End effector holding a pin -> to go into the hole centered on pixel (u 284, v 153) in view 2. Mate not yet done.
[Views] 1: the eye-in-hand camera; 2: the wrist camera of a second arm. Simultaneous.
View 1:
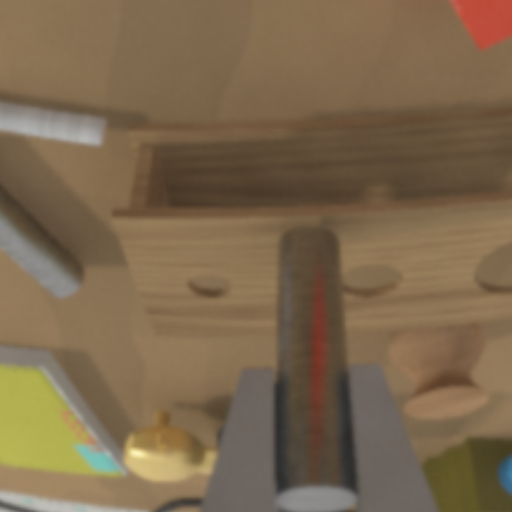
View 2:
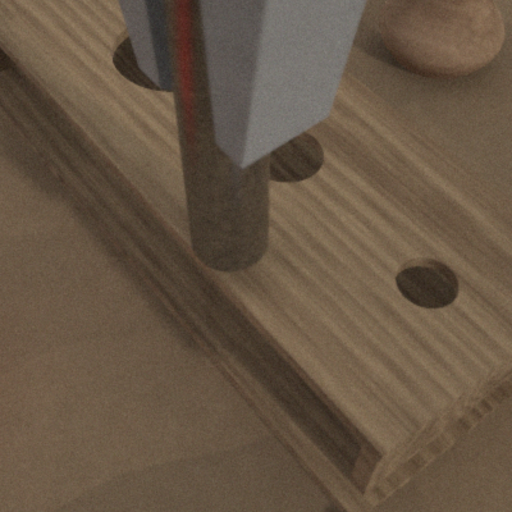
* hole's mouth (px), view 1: (370, 281)
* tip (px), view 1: (308, 245)
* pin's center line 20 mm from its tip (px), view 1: (311, 337)
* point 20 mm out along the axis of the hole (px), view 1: (379, 367)
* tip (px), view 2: (230, 239)
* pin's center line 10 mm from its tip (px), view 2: (227, 196)
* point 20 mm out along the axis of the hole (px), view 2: (296, 56)
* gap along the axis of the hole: 0.0044 m
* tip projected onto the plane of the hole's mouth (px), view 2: (228, 257)
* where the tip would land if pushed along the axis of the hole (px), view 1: (308, 226)

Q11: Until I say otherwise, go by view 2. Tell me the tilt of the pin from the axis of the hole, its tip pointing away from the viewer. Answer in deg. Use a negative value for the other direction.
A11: +4.2

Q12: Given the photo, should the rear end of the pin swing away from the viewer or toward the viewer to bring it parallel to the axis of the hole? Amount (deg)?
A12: 4.2 degrees away

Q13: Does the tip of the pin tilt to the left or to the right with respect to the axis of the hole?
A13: right

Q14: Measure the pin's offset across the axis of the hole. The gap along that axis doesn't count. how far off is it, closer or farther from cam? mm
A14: closer, 22.6 mm

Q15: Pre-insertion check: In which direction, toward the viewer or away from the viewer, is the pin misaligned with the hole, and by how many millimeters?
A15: Toward the viewer, 22.6 mm

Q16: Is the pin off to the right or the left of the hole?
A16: It's off to the left.

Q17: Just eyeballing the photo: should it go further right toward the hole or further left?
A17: It should go further right.

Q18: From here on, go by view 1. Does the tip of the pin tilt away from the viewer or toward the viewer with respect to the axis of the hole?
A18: away

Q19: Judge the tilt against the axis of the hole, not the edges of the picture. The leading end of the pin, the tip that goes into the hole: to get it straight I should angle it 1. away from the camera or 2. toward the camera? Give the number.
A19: 2

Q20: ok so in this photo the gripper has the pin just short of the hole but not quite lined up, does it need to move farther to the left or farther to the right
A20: farther to the right
